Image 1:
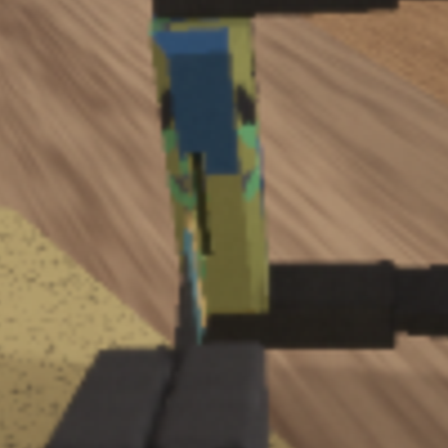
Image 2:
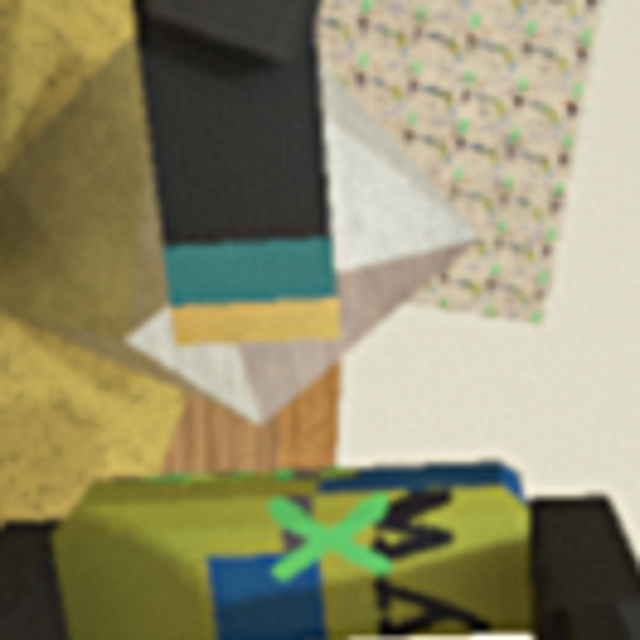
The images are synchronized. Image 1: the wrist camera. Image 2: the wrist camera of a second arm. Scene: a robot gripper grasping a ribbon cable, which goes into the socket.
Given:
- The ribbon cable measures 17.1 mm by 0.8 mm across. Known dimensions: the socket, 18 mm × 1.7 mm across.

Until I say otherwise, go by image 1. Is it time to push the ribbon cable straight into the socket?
Yes. It's lined up and straight, so push it straight in.
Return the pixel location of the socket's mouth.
(200, 207)
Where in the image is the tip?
(195, 263)
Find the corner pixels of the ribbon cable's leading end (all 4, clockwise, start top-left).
(186, 212), (192, 211), (204, 312), (198, 312)
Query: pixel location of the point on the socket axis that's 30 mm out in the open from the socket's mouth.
(189, 330)
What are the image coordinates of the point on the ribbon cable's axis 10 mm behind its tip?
(191, 306)
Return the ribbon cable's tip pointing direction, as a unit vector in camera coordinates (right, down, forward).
[0.03, -0.66, 0.75]
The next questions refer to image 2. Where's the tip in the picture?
(257, 341)
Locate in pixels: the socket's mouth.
(271, 477)
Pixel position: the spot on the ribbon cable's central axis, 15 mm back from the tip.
(242, 190)
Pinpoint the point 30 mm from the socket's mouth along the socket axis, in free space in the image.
(242, 188)
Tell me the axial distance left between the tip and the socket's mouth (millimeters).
14.8
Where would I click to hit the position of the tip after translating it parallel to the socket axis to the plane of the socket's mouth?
(271, 477)
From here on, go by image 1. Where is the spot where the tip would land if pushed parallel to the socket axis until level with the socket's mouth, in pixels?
(200, 207)
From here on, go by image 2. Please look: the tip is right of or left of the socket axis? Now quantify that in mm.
0.0 mm
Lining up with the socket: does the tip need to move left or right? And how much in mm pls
0.0 mm
